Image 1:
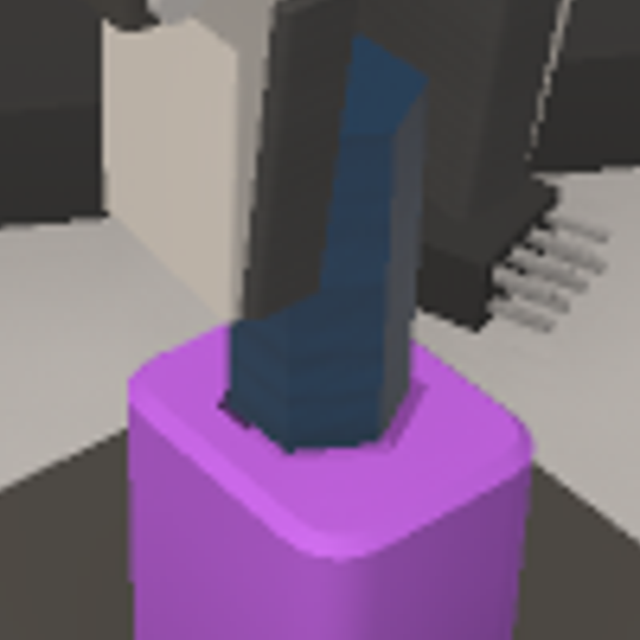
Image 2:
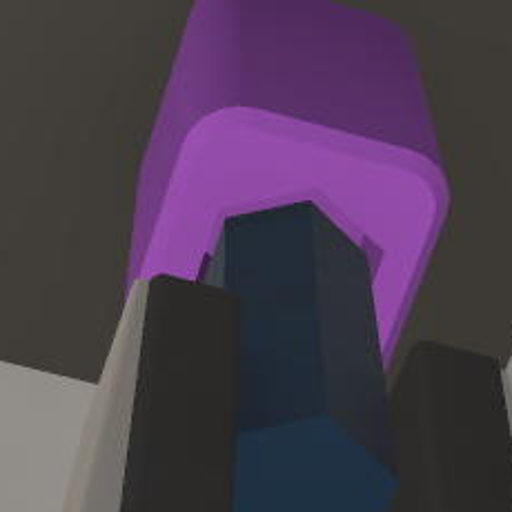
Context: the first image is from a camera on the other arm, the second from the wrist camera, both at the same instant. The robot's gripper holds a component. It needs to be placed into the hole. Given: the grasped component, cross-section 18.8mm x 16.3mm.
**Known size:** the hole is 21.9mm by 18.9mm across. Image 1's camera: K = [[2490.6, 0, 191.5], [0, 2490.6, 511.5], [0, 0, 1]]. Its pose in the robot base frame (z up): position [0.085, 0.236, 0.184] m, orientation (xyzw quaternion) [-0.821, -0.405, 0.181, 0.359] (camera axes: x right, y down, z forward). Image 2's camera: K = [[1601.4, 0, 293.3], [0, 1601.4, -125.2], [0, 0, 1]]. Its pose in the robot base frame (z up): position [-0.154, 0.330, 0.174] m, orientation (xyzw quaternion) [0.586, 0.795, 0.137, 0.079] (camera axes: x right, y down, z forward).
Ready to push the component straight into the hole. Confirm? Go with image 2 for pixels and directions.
Yes. It's lined up and straight, so slide it straight in.
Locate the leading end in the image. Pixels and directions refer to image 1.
(319, 396)
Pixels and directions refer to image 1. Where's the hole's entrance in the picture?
(322, 396)
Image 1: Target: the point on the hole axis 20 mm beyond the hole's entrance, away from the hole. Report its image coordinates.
(328, 238)
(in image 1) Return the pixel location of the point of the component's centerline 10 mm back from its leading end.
(321, 319)
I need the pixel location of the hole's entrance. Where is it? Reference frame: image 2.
(287, 272)
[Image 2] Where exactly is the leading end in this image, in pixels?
(283, 272)
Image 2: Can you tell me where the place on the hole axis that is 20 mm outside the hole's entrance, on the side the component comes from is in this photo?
(294, 383)
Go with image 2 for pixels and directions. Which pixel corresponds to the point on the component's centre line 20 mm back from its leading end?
(288, 383)
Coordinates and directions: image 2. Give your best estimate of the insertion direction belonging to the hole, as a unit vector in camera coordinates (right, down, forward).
[-0.04, -0.31, 0.95]
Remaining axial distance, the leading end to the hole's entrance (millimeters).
0 mm
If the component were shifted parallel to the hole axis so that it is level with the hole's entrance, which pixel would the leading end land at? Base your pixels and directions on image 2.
(283, 271)
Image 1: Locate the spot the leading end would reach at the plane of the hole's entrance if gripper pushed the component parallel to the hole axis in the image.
(319, 398)
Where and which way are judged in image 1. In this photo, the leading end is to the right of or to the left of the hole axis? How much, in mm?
0 mm
